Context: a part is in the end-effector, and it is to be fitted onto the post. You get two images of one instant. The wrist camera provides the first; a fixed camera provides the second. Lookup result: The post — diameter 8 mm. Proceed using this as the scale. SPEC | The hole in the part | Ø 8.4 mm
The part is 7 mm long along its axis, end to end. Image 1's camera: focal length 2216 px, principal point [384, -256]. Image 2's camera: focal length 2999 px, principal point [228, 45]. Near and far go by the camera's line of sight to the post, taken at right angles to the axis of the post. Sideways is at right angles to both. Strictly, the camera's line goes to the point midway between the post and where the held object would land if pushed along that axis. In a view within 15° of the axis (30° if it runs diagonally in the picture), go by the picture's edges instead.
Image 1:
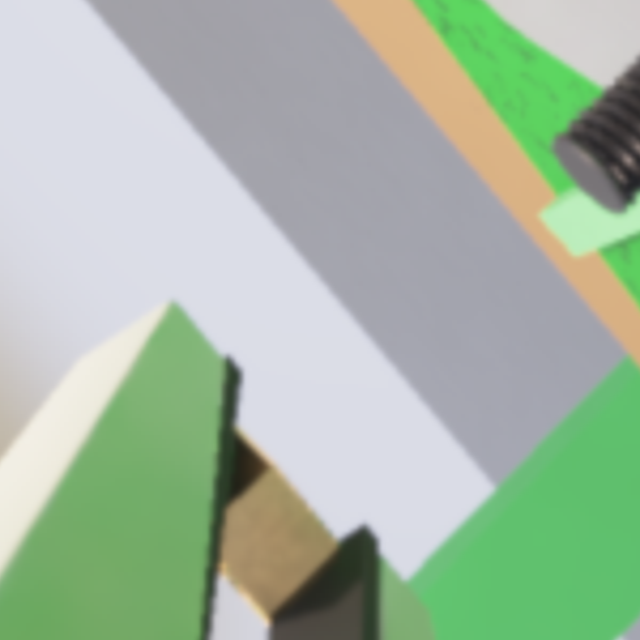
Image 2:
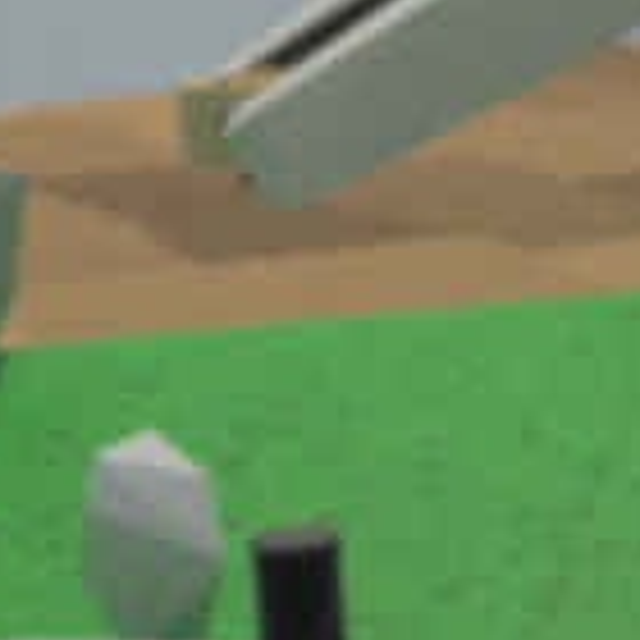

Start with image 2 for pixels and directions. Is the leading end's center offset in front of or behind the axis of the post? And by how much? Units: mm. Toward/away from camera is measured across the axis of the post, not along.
0.0 mm

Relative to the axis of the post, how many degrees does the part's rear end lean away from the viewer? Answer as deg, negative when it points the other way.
0
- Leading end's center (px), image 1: [278, 479]
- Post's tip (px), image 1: [586, 178]
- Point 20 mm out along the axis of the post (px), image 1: [391, 368]
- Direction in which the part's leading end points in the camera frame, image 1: [0.72, -0.61, 0.32]
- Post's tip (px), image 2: [294, 534]
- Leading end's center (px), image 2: [264, 160]
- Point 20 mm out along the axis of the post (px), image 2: [274, 293]
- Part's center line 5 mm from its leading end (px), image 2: [259, 99]
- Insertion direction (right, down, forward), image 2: [0.08, 0.99, 0.08]
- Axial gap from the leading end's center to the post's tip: 30.9 mm
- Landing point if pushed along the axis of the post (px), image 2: [294, 534]
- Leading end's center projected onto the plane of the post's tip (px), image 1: [586, 178]

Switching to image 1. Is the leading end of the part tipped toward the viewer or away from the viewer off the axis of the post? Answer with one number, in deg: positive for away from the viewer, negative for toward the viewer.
0
